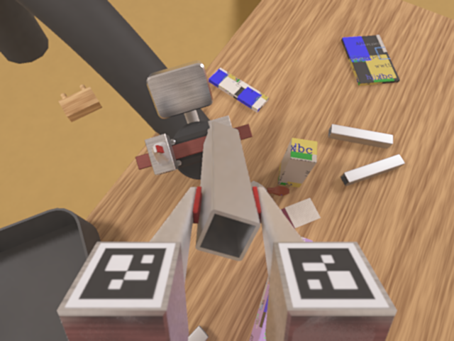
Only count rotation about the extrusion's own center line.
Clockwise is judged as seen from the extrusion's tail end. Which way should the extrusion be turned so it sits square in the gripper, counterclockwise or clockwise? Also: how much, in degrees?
counterclockwise, 22 degrees
